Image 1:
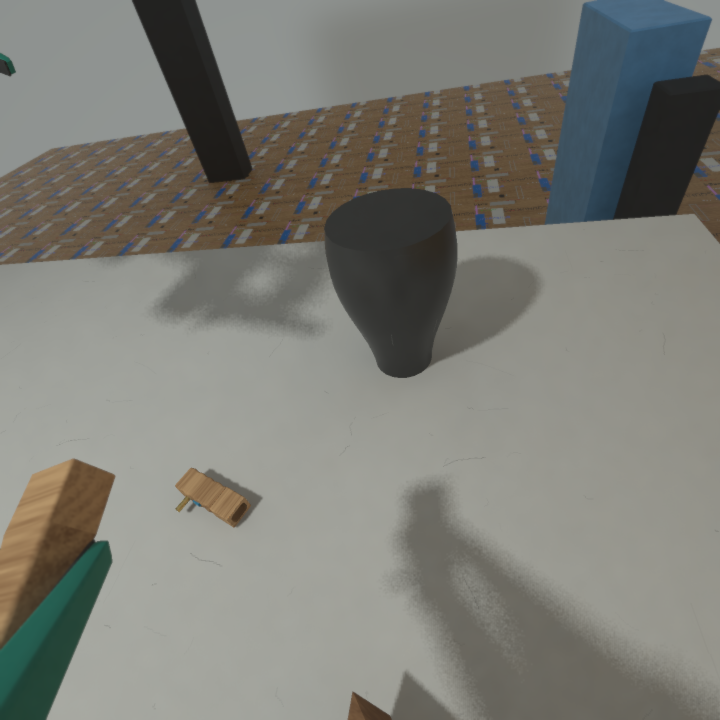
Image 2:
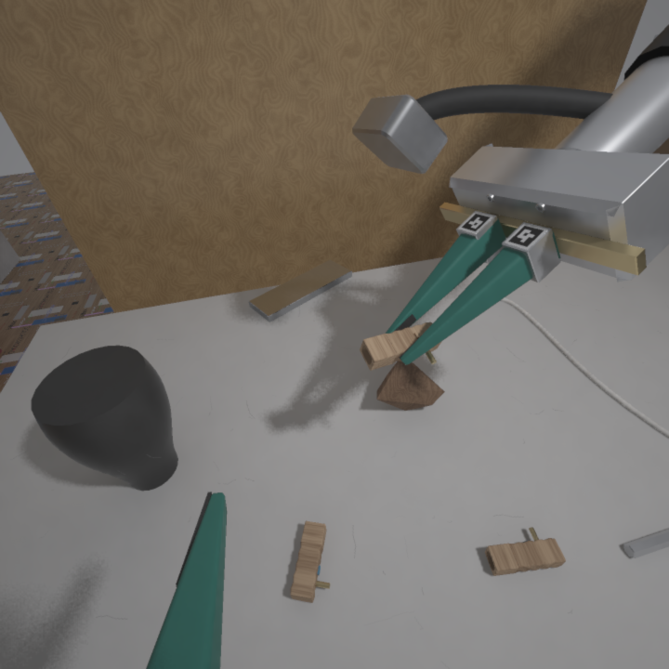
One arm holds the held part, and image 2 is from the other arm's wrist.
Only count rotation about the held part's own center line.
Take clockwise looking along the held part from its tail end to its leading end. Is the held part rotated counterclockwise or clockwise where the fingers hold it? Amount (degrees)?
28° counterclockwise
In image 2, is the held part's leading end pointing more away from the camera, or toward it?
Toward
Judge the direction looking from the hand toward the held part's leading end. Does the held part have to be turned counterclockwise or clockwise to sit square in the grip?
Clockwise
